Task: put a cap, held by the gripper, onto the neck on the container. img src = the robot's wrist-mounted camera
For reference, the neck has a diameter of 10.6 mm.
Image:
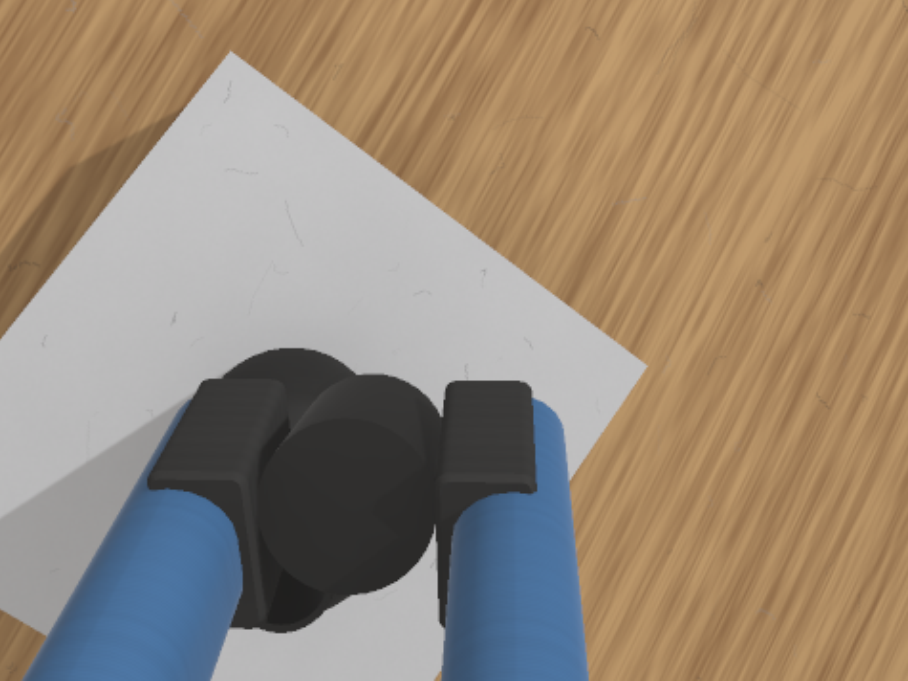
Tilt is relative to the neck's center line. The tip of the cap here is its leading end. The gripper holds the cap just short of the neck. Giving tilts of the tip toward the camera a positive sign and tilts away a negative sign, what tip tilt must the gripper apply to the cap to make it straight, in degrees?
-2°
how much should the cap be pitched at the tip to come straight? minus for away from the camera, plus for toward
-2°
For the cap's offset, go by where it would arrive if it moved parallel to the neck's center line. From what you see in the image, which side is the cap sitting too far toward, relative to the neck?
The right
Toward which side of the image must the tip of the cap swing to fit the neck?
Left
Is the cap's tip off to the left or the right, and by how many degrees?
The right, 14°
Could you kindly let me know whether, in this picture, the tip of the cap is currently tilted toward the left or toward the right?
The tip is tilted toward the right.
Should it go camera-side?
No.
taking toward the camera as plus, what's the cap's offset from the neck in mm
+13.3 mm
